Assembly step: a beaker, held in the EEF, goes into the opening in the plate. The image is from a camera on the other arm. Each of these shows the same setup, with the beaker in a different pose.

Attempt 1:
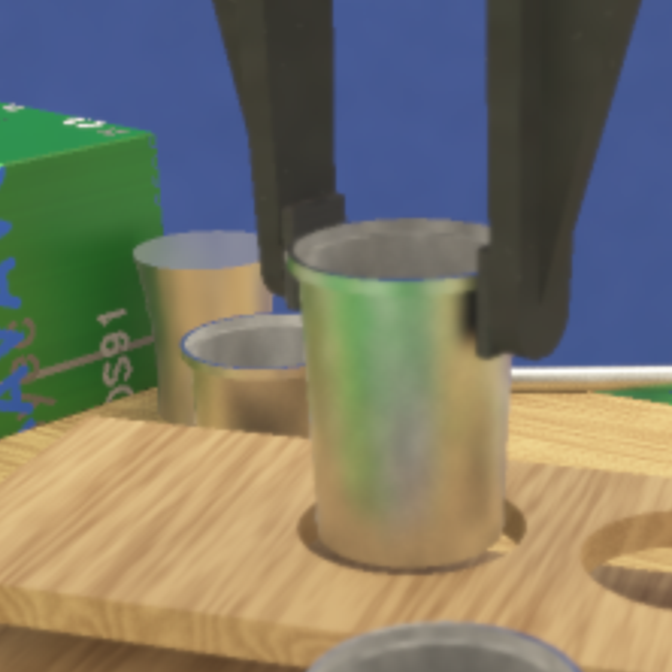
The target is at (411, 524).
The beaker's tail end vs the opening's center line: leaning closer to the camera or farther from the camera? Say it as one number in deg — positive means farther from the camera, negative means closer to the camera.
0

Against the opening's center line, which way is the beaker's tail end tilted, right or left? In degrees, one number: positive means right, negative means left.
0

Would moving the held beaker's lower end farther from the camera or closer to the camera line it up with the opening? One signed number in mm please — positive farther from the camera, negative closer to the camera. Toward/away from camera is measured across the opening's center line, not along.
4.0

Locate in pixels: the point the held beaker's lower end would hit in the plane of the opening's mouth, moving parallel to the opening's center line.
(410, 535)

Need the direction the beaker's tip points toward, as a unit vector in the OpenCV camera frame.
[0.02, 0.89, 0.46]

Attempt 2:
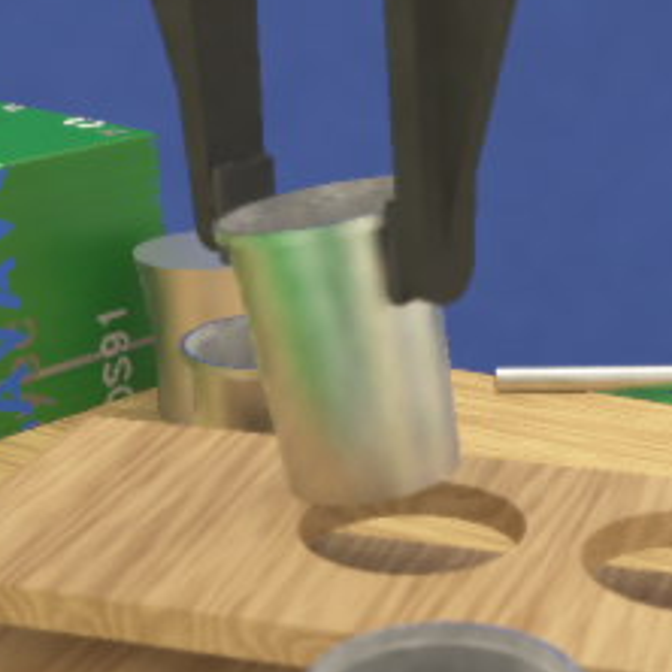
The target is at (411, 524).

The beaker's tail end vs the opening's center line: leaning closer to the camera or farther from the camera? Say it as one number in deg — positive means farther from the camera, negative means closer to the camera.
3

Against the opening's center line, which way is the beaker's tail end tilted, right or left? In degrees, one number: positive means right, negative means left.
-9

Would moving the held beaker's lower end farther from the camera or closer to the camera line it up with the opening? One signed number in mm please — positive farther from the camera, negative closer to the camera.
-12.9

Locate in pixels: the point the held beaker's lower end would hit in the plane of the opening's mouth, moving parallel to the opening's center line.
(375, 492)

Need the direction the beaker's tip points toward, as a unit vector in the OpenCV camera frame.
[0.18, 0.90, 0.41]

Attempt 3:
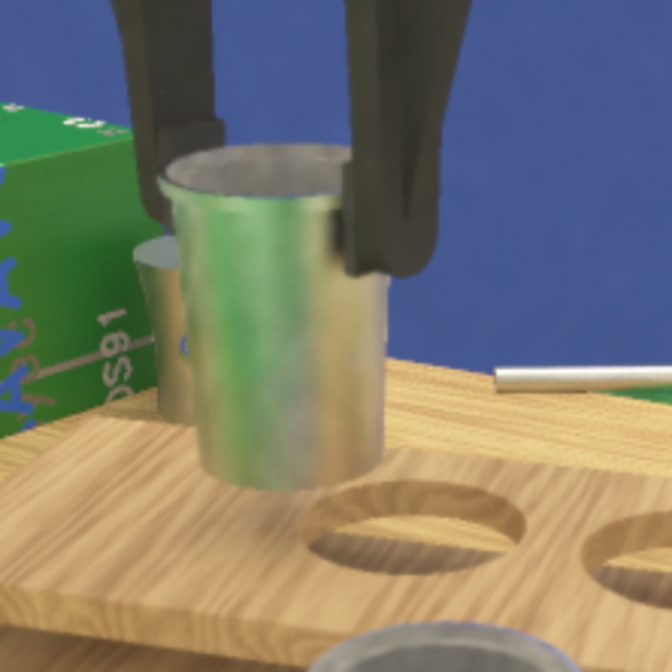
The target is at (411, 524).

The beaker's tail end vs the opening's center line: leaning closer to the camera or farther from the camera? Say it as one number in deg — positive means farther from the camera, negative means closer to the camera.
0

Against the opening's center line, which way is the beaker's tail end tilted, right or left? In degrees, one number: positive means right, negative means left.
0

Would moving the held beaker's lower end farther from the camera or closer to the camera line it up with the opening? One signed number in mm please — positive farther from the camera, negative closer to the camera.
-1.5

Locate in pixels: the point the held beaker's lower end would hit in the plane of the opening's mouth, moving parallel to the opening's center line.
(294, 524)

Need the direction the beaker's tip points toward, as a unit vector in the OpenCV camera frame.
[0.01, 0.89, 0.46]

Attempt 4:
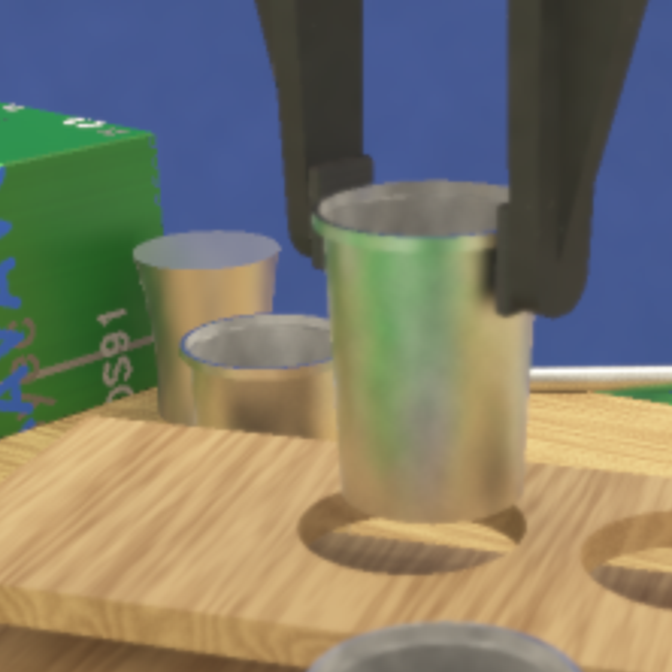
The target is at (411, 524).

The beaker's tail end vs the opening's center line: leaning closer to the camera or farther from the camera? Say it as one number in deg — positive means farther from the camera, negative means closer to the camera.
0

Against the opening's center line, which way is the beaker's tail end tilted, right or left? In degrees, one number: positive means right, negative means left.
0

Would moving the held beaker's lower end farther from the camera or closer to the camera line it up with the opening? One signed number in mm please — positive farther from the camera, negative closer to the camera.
-1.8

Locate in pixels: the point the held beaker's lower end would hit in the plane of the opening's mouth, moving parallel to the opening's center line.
(432, 519)

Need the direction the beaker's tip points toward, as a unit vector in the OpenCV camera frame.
[0.02, 0.89, 0.46]

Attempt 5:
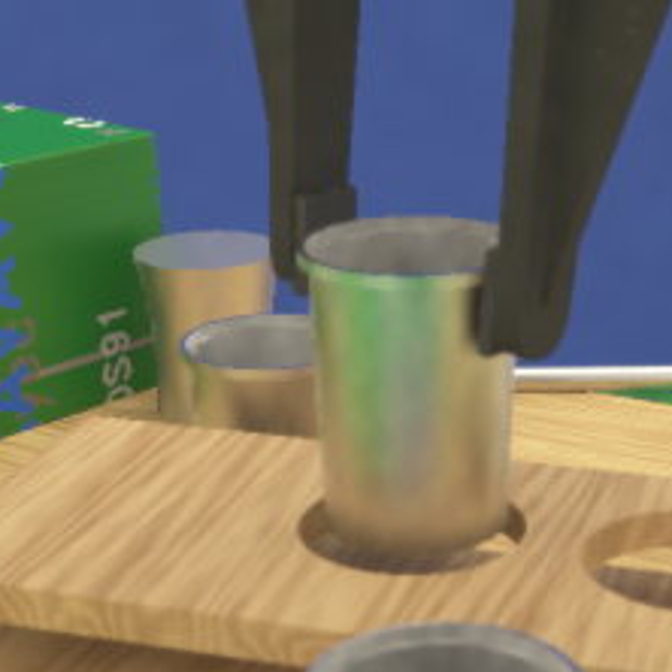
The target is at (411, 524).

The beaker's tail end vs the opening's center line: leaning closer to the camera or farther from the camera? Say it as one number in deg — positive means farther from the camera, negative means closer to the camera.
0

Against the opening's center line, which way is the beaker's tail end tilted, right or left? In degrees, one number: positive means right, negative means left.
0

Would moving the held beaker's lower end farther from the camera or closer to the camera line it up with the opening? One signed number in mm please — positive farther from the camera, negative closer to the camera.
-2.4

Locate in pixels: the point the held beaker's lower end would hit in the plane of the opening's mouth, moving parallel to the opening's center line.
(415, 518)

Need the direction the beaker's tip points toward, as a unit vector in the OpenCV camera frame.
[0.01, 0.89, 0.46]

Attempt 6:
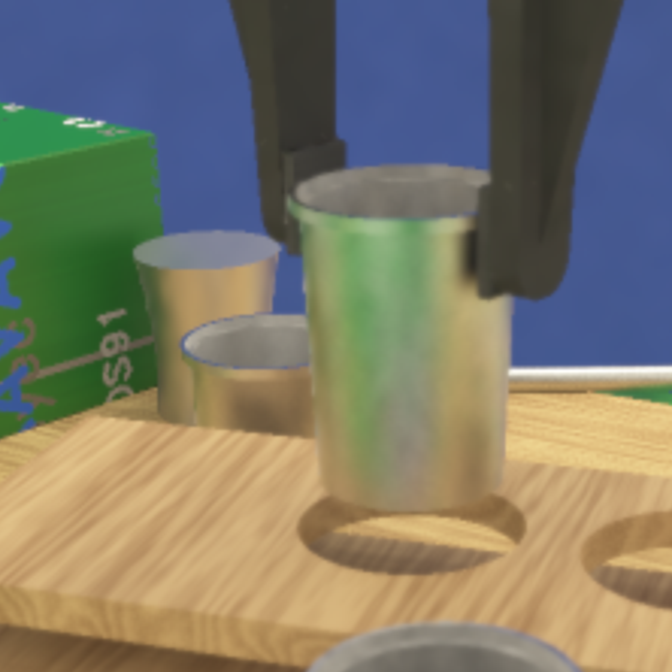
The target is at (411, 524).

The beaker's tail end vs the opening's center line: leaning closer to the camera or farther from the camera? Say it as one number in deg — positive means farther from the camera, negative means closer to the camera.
0

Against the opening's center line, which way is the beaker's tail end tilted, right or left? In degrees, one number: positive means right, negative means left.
0

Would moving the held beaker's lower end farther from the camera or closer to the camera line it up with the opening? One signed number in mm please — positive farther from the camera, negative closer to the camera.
0.0

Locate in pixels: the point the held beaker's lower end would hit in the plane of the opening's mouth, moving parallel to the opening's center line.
(411, 524)

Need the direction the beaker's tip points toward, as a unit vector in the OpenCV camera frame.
[0.02, 0.89, 0.46]

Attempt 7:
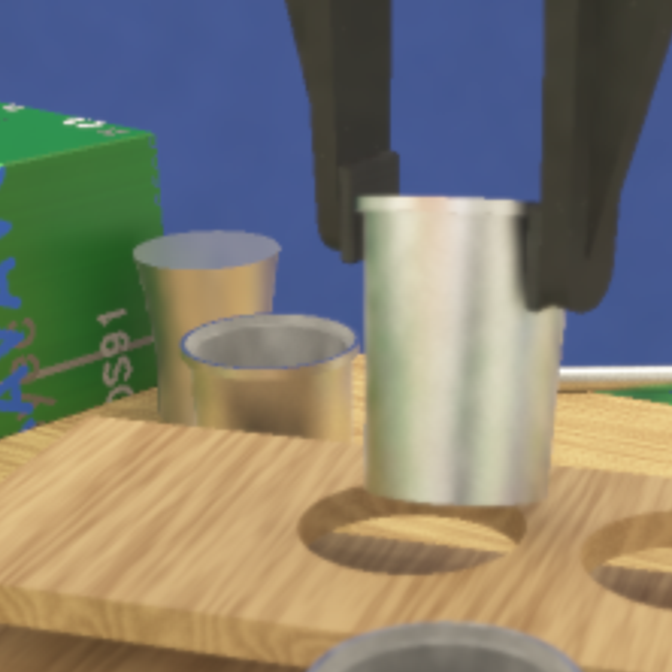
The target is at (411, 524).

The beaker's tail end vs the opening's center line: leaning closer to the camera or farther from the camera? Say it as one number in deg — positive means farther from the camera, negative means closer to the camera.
16

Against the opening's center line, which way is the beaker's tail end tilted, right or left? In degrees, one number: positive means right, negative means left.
3

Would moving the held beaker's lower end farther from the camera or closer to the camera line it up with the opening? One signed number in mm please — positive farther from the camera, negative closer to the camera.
-0.6

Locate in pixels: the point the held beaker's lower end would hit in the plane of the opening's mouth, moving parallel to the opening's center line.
(455, 522)

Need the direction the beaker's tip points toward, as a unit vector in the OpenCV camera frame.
[-0.04, 0.98, 0.20]

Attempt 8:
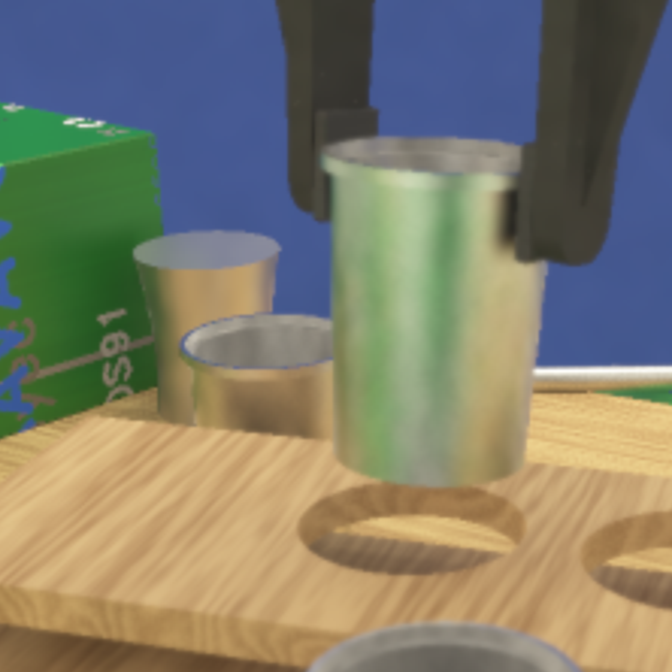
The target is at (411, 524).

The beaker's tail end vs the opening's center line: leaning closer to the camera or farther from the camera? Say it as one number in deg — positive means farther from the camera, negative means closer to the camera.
4

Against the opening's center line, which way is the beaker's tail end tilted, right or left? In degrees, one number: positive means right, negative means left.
3

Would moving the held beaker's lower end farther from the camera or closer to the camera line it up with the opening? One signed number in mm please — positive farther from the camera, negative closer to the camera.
6.9

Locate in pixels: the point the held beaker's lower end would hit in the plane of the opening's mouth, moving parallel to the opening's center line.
(429, 543)

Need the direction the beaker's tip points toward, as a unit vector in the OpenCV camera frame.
[-0.04, 0.92, 0.40]
